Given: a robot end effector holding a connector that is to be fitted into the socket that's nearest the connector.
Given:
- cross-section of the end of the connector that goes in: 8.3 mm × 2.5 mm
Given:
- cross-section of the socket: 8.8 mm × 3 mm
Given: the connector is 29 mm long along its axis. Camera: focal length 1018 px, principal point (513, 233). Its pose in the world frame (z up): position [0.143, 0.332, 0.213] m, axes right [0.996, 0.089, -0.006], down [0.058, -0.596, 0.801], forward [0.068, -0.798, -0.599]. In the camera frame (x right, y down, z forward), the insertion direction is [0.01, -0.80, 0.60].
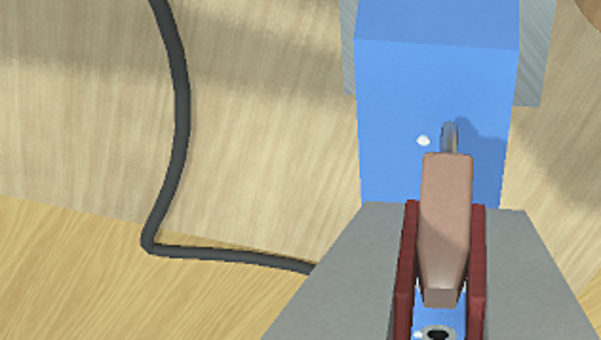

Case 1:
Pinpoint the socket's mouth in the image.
(449, 141)

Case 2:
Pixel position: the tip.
(449, 134)

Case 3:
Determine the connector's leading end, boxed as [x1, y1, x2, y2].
[441, 120, 458, 147]

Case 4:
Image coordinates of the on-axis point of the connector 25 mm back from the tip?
(441, 274)

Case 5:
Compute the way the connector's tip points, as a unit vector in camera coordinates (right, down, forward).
[0.02, -0.89, 0.45]

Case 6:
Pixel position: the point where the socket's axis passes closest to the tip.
(448, 154)

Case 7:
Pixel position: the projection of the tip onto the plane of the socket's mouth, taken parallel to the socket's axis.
(450, 121)

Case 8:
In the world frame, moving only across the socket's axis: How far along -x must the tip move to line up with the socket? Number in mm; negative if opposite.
0.0

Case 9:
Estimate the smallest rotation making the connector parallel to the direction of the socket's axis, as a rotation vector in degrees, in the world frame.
[-10, 0, 0]

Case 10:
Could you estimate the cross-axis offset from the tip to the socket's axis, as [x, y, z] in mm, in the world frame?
[0.0, -4.9, 0.0]

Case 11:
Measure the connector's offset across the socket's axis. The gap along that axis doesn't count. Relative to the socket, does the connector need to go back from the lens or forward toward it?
Back from the lens, 4.9 mm.

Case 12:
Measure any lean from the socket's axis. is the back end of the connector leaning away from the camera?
yes

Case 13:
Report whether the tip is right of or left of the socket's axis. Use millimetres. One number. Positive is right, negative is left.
0.0

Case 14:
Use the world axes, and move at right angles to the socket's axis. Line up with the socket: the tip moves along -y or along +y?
-y
